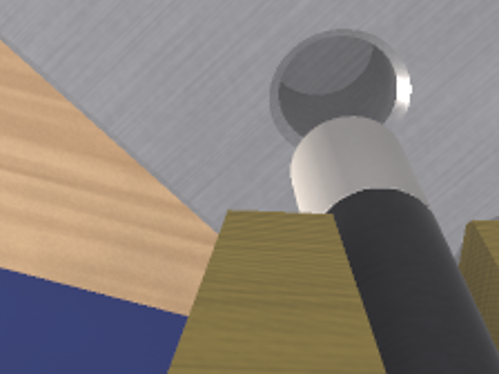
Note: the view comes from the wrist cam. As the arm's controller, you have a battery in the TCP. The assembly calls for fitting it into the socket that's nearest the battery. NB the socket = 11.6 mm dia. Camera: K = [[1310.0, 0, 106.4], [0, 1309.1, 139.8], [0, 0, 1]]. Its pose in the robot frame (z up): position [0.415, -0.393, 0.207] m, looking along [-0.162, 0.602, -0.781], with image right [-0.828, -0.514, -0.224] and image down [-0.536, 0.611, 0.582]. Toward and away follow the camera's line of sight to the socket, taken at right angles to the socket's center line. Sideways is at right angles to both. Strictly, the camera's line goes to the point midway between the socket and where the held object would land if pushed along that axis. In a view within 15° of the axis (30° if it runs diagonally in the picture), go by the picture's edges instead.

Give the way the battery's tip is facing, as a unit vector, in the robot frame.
[0.06, 0.30, -0.95]

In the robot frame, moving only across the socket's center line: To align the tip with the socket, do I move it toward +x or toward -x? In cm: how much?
0.17 cm +x

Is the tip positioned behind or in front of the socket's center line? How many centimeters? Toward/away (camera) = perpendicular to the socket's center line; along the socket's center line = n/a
0.32 cm behind

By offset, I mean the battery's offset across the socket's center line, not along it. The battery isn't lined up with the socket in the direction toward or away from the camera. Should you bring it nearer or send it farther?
Nearer

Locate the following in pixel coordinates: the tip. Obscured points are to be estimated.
(347, 167)

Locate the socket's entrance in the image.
(339, 95)

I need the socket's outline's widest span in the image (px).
121

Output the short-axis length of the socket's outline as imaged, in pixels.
109

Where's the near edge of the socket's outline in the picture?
(320, 43)

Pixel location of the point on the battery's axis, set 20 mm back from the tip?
(386, 275)

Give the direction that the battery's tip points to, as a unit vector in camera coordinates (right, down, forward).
[0.01, -0.40, 0.91]

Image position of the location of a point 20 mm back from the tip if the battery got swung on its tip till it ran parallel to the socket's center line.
(386, 275)

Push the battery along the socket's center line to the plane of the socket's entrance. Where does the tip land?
(333, 129)

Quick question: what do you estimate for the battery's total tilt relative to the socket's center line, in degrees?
0
